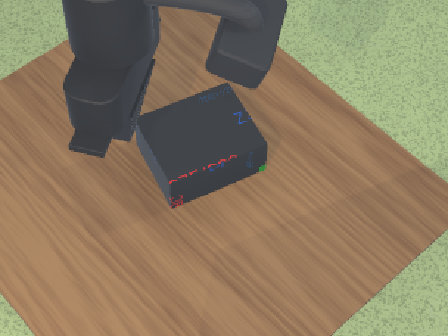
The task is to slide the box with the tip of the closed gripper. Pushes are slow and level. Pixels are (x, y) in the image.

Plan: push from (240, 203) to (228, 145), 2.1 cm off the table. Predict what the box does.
It slides, and turns counterclockwise by about 25° (seen from above).
